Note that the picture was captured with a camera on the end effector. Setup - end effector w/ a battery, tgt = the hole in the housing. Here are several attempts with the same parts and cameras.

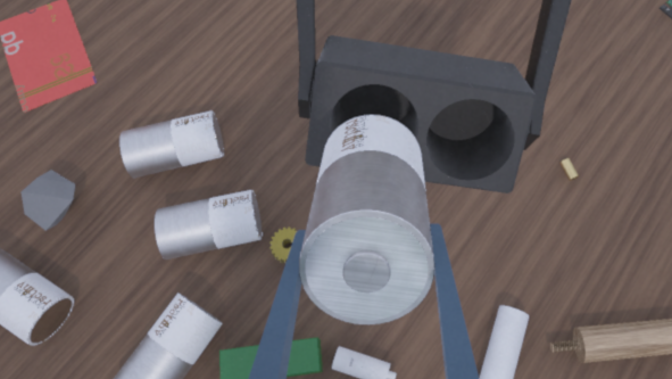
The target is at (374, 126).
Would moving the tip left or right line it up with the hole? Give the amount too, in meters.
0.000 m
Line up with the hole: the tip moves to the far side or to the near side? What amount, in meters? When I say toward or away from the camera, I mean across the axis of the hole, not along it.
0.000 m
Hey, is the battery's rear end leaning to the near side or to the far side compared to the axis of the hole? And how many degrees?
0°
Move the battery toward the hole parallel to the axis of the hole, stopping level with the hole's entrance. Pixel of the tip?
(374, 126)

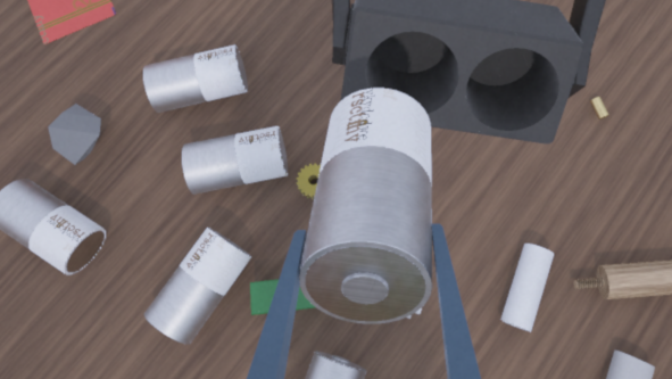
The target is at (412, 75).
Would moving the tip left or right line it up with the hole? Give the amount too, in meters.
Right, 0.011 m
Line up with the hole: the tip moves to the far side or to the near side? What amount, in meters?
Near side, 0.005 m
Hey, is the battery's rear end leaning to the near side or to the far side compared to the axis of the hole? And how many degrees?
Far side, 9°
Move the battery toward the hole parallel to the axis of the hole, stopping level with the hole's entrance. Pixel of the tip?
(382, 87)

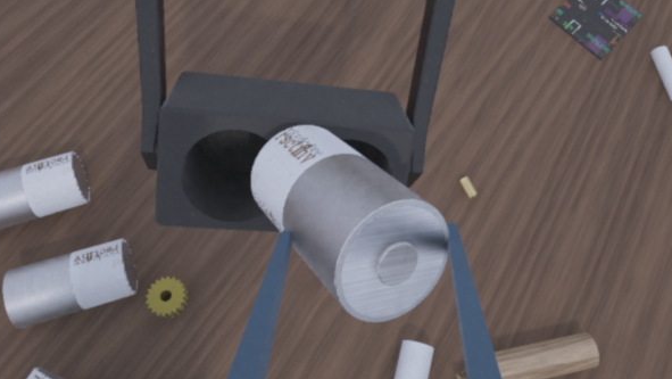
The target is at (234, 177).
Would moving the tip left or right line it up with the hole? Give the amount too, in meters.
Left, 0.021 m
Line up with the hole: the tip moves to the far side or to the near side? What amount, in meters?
Far side, 0.006 m
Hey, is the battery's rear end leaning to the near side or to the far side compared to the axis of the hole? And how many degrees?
Near side, 5°
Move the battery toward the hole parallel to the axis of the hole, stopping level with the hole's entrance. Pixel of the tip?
(299, 165)
